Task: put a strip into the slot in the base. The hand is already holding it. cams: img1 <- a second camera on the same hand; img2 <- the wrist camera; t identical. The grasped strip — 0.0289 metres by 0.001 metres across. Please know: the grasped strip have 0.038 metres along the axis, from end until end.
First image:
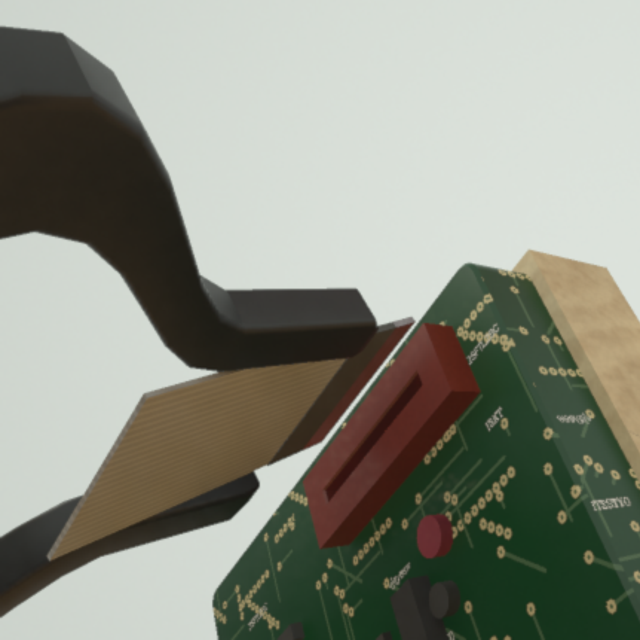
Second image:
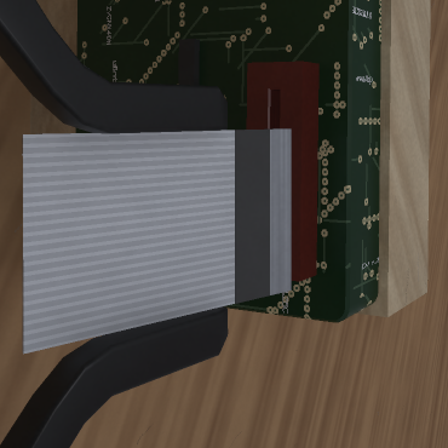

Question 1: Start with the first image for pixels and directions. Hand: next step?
Tilt the strip's back end 18 degrees toward the top of the picture and 16 degrees to the far side, pivoting on its leading end. Move the strip 8.6 mm toward the bottom of the picture and 1.8 mm to the far side. Then slide it straight in.

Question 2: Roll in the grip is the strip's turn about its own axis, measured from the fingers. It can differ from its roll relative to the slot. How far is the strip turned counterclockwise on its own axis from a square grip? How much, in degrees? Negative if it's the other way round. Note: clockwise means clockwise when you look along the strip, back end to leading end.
0
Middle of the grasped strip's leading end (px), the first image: (364, 382)
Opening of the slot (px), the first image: (369, 440)
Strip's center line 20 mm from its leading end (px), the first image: (247, 426)
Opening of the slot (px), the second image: (273, 170)
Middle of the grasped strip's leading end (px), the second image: (290, 209)
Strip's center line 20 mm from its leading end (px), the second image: (169, 225)
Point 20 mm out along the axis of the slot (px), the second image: (185, 179)
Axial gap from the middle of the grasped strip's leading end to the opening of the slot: 2.5 mm
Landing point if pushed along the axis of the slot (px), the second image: (298, 207)
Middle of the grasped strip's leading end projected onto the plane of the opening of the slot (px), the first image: (379, 383)

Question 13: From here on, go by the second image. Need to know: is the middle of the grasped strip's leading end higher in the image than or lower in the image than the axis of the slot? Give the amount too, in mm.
7.6 mm lower

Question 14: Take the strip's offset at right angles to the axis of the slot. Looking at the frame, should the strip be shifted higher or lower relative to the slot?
Higher
